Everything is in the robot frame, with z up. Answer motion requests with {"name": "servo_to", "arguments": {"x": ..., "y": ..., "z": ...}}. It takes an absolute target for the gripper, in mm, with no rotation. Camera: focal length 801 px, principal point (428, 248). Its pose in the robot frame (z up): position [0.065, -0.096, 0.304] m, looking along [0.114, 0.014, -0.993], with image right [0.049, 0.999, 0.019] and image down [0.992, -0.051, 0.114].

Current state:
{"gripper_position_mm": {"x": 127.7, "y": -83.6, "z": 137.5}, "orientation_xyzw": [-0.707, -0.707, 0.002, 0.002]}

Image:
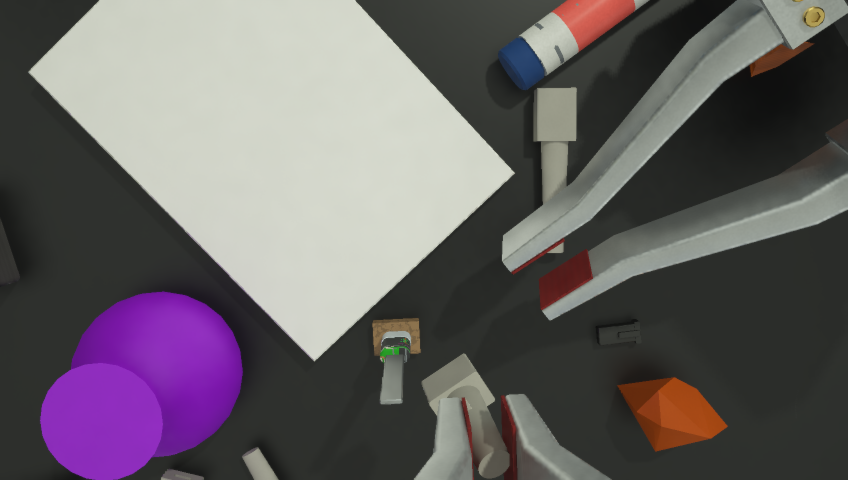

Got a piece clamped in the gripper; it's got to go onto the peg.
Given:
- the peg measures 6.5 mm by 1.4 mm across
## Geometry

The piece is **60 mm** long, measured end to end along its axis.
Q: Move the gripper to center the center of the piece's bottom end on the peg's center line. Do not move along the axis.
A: {"name": "servo_to", "arguments": {"x": 134.5, "y": -100.6, "z": 137.5}}

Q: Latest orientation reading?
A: [-0.707, -0.707, 0.002, 0.002]
